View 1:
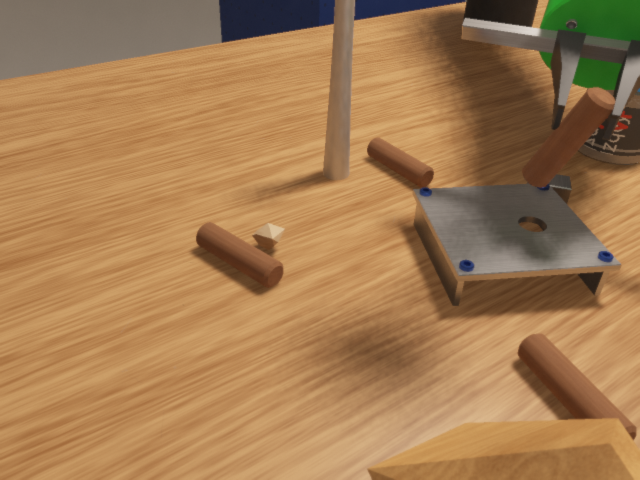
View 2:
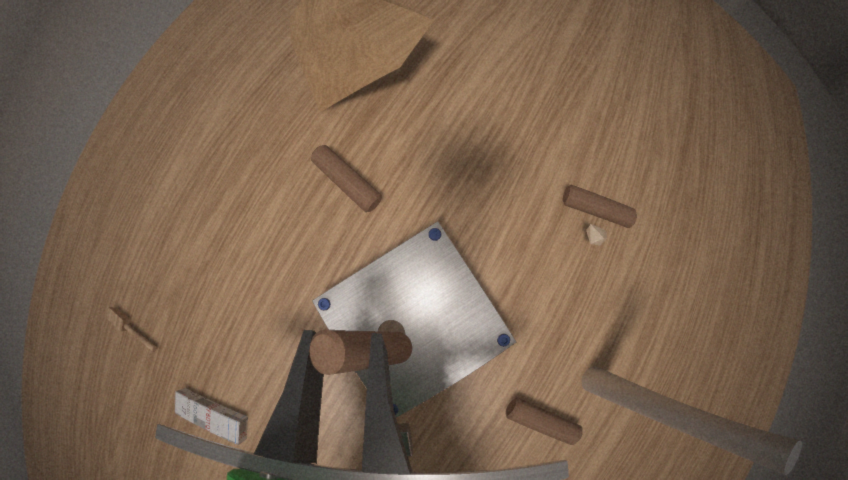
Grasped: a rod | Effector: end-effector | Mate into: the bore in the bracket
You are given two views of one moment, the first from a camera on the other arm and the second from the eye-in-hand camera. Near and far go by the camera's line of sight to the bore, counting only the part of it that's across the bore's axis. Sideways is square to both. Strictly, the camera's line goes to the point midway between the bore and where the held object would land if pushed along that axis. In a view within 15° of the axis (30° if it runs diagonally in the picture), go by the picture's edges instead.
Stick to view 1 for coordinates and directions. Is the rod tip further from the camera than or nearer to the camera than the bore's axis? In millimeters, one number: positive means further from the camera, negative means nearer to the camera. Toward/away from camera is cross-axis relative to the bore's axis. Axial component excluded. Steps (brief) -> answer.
Tip at (532, 179), bore at (532, 224)
Gap along the axis ≈ 23.1 mm
Pushed straight in, it lands at (522, 217)
Its miss has a component of 3.5 px further from the camera
Scale that way ≈ 1.0 px/mm
Offset = 3.5 / 1.0 = 3.5 mm
Answer: 3.5
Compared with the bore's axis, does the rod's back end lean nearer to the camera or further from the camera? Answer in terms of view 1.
Nearer
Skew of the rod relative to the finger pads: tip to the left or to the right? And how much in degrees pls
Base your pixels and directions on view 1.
21° left
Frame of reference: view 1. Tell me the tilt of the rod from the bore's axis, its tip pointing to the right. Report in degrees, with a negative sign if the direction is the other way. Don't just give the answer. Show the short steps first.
Tip at (532, 179)
50 mm back along its center line: (599, 100)
If it were straight, that would be at (559, 81)
The difference has a component of 44.1 px to the right
At about 2.42 px/mm, that's 44.1 / 2.42 = 18.2 mm
Its back end leans asin(18.2 / 50) = 21° that way, so its tip points to the left
Answer: -21
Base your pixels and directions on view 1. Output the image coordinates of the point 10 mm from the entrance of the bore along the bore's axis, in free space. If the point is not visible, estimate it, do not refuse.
(537, 207)
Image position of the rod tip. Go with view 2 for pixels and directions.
(399, 347)
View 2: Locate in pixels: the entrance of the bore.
(391, 333)
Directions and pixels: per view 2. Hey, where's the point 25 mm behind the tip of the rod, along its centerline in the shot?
(370, 349)
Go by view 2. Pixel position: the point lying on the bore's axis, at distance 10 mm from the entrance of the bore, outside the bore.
(389, 335)
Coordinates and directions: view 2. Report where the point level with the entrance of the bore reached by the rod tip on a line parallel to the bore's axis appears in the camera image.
(402, 340)
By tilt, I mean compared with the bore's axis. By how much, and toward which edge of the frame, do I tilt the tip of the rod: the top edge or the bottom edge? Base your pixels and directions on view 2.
6° toward the top edge
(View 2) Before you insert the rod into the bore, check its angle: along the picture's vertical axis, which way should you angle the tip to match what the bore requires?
Up
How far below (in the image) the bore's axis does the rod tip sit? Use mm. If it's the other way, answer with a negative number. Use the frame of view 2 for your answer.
3.5
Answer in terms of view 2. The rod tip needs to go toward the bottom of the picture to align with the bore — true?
No
